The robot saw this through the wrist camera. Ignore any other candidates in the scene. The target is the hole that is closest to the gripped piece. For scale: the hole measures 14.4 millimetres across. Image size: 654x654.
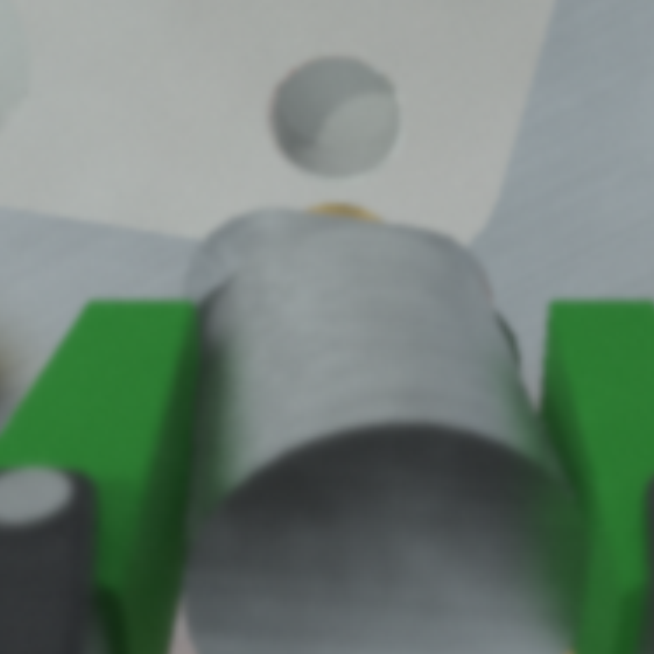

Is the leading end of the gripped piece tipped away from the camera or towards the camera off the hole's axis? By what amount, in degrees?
8.5° away
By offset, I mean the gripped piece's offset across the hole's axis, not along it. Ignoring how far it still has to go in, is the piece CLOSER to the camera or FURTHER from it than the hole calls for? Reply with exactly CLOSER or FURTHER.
FURTHER
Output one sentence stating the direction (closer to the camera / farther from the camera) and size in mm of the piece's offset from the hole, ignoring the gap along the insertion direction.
The piece is 2.2 mm farther from the camera.
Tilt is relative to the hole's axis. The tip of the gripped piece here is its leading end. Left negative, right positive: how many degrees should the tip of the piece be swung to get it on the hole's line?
5.0°
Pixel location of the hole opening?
(336,122)
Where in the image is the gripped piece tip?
(333,267)
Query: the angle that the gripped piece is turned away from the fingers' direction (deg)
6.1
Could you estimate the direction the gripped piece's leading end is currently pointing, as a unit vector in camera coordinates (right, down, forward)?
[-0.10, -0.50, 0.86]
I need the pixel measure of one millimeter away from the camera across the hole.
8.4
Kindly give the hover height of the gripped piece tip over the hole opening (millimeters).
27.0
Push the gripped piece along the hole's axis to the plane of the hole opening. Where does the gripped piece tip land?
(339,140)
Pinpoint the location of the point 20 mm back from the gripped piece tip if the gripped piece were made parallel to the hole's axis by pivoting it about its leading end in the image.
(327,397)
